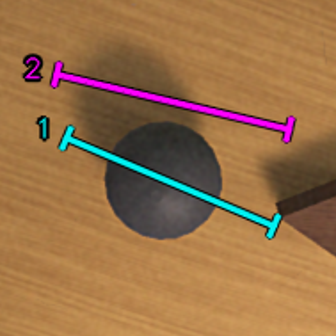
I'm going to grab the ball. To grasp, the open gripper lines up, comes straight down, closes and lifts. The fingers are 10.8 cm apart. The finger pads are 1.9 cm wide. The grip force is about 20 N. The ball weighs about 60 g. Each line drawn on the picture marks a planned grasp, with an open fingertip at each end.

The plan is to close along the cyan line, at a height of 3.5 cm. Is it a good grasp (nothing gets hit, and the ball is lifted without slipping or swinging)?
Yes.
